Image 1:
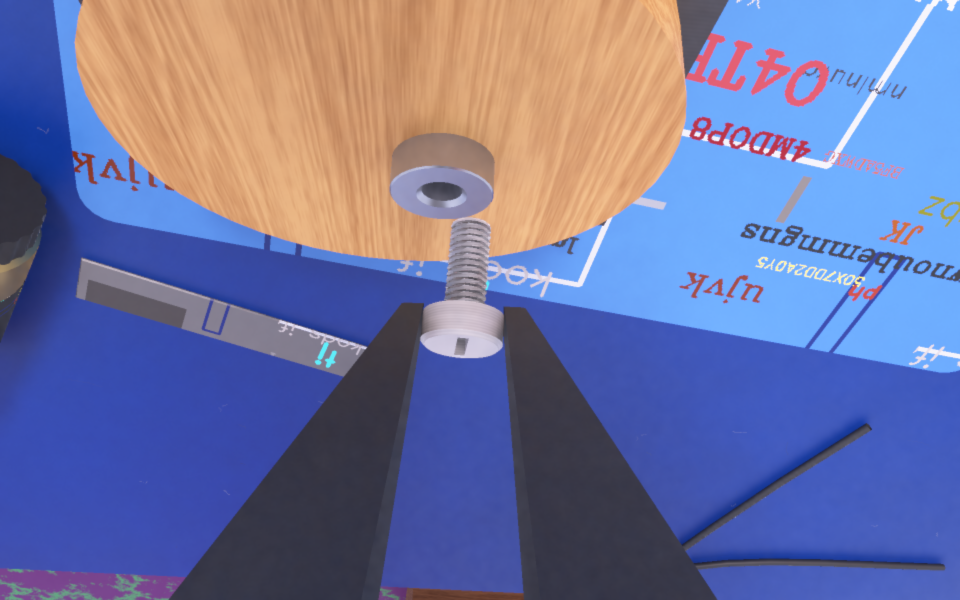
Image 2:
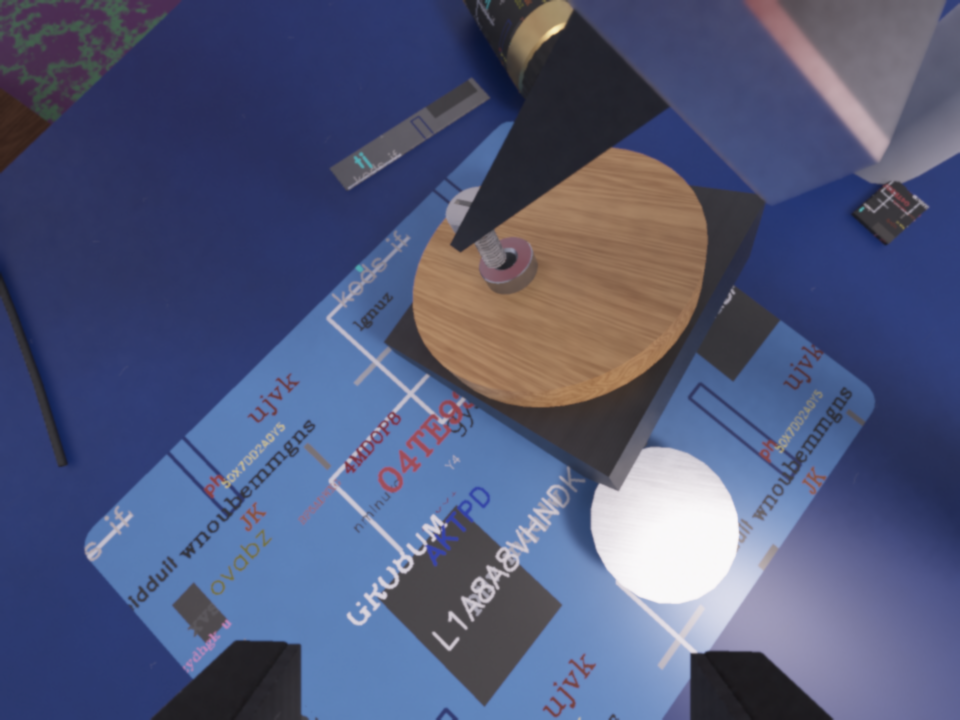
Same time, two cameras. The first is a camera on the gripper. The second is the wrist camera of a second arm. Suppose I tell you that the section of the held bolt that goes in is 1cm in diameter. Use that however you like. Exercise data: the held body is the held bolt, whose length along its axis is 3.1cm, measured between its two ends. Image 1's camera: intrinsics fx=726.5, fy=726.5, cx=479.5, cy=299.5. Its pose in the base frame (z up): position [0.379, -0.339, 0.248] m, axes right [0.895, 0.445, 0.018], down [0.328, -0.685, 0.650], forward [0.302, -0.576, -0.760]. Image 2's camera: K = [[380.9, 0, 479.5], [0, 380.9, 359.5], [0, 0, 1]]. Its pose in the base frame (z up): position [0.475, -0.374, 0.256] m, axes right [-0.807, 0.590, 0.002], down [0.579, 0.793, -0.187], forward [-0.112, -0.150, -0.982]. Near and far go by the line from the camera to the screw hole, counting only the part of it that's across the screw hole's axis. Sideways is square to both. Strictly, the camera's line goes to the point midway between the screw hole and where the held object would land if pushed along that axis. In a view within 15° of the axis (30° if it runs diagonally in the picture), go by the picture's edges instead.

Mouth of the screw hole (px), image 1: (441, 195)
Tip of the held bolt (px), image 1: (471, 225)
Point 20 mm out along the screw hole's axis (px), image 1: (437, 266)
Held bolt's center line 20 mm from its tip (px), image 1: (464, 301)
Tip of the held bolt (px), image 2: (495, 259)
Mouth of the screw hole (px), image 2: (504, 259)
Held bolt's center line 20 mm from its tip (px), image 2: (478, 226)
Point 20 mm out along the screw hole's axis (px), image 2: (488, 229)
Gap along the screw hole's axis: 11 mm
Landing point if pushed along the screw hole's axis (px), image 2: (504, 274)
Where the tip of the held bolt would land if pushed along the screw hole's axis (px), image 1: (472, 187)
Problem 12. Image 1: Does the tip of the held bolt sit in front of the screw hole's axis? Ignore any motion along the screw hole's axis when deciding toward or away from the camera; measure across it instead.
Yes
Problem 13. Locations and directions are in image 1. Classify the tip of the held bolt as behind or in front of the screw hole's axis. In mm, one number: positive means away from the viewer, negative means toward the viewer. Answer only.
-5
